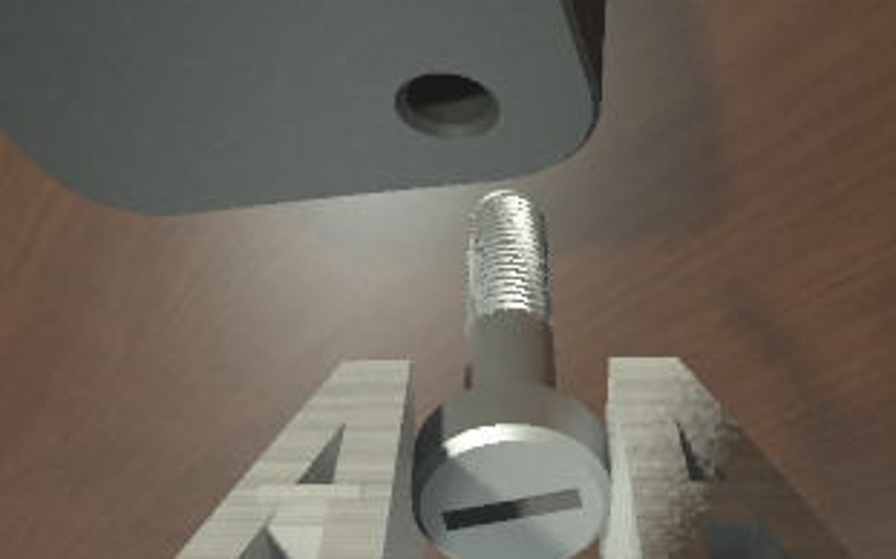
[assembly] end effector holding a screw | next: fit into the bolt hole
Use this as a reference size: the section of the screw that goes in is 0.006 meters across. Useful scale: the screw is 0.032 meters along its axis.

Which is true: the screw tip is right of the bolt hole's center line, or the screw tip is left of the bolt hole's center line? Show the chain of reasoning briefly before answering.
Tip at [507, 220], bolt hole at [446, 107]
Gap along the axis ≈ 13.3 mm
Pushed straight in, it lands at [521, 90]
Its miss has a component of 71.6 px right
Scale that way ≈ 11.7 px/mm
Offset = 71.6 / 11.7 = 6.1 mm
Answer: Right
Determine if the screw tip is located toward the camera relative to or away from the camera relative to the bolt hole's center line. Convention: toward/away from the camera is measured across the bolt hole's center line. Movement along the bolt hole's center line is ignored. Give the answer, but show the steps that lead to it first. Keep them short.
Tip at [507, 220], bolt hole at [446, 107]
Gap along the axis ≈ 13.3 mm
Pushed straight in, it lands at [521, 90]
Its miss has a component of 25.6 px toward the camera
Scale that way ≈ 7.27 px/mm
Offset = 25.6 / 7.27 = 3.5 mm
Answer: Toward
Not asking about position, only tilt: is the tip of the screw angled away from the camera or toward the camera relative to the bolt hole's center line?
Away
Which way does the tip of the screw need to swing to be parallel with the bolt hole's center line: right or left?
Right
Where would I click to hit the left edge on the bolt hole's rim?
[404, 102]
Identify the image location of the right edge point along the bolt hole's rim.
[489, 112]
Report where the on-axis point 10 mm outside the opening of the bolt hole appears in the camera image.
[433, 200]
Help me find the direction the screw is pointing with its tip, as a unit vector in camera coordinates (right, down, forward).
[0.04, -0.66, 0.75]
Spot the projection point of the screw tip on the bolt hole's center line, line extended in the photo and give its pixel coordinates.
[428, 234]
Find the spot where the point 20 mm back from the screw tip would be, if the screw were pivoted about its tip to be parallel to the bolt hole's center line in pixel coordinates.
[482, 458]
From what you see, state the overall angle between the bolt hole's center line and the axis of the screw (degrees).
28
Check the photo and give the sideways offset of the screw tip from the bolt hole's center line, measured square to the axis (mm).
7.1
